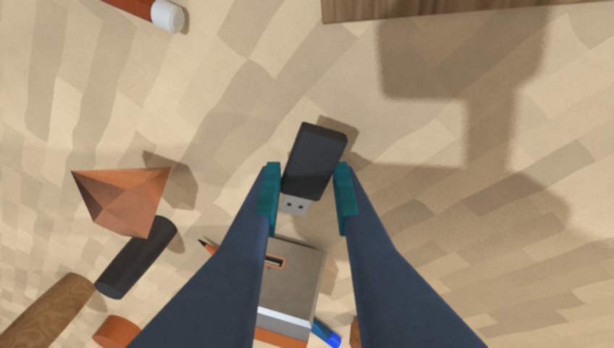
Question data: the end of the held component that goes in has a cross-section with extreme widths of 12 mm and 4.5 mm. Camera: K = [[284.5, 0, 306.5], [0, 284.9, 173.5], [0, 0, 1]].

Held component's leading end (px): (291, 210)
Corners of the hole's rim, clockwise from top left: (262, 254), (283, 259), (281, 267), (259, 261)
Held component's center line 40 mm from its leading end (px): (321, 139)
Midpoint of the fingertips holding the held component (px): (306, 171)
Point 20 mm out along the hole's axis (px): (273, 237)
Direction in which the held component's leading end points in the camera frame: [-0.32, 0.75, 0.58]
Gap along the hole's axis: 45.0 mm
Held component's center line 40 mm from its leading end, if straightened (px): (301, 135)
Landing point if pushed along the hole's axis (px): (284, 267)
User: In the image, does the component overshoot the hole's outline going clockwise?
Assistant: No.
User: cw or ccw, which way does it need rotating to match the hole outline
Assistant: cw
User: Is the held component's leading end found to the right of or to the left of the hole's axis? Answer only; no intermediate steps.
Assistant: Right
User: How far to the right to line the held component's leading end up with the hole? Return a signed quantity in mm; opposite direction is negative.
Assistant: -7.2
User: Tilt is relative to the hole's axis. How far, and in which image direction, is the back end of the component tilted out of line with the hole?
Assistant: 11° to the right
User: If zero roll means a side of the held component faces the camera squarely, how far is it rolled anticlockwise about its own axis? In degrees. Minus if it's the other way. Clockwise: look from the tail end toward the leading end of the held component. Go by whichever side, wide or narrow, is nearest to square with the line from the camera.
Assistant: +15
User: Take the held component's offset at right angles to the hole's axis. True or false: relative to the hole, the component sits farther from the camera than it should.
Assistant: False
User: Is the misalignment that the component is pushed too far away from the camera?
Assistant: No
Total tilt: 11°
